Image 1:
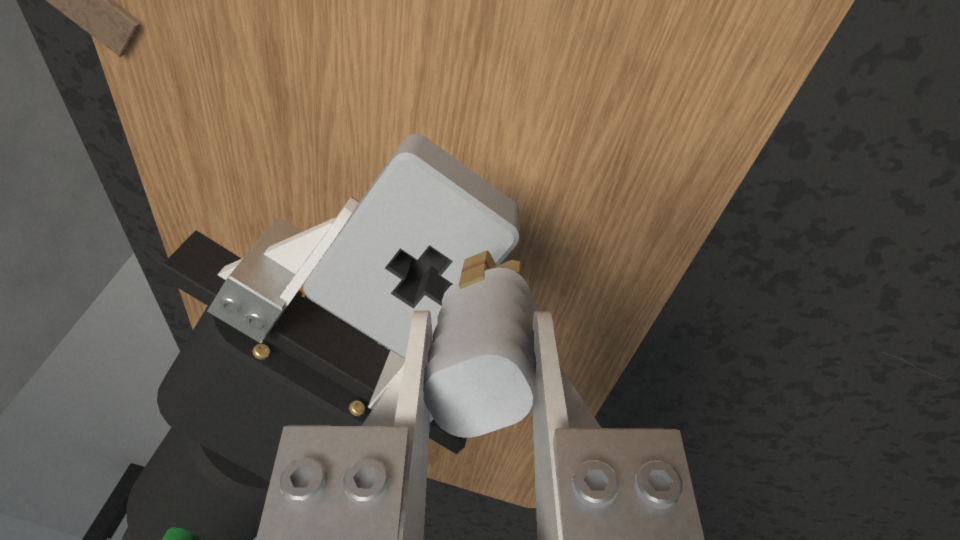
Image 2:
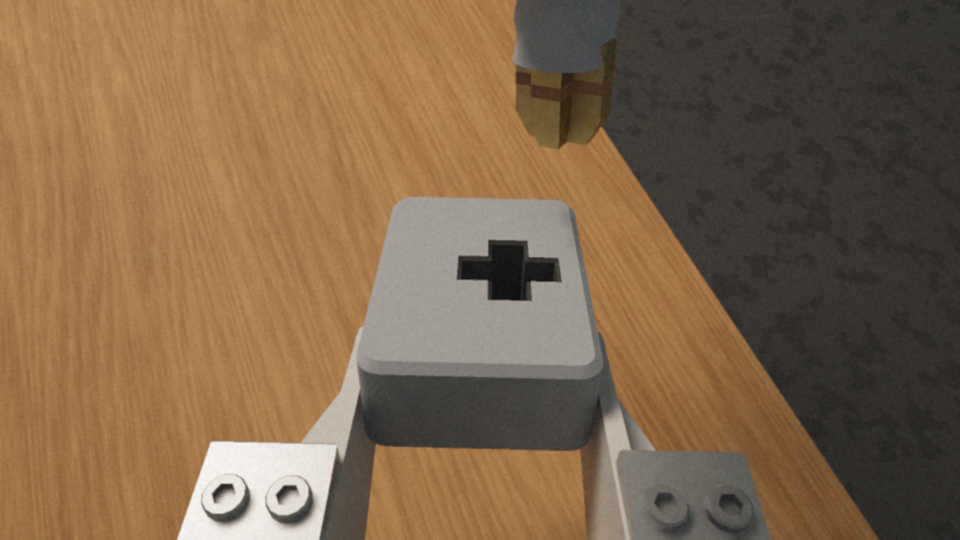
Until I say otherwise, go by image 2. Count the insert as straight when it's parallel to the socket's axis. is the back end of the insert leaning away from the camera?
yes
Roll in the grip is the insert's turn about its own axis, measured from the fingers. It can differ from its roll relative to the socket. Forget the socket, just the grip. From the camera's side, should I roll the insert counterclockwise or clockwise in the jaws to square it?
clockwise
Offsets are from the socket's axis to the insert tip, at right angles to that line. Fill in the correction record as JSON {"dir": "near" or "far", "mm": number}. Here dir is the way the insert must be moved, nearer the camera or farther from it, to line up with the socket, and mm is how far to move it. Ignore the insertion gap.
{"dir": "near", "mm": 20}
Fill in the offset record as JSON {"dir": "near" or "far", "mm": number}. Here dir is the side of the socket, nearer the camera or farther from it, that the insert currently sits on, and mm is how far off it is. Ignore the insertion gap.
{"dir": "far", "mm": 20}
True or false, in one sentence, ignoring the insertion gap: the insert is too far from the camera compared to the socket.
True, it is too far from the camera.
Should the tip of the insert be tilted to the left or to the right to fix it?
The tip should be tilted to the left.
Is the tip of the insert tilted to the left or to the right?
The tip is tilted to the right.
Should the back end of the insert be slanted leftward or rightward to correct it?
It should be slanted rightward.
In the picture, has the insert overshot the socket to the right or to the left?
It has overshot to the right.
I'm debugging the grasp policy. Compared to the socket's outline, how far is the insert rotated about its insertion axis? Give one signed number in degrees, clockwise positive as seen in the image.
27°
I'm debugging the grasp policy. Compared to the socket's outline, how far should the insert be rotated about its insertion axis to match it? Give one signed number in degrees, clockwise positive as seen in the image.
-27°
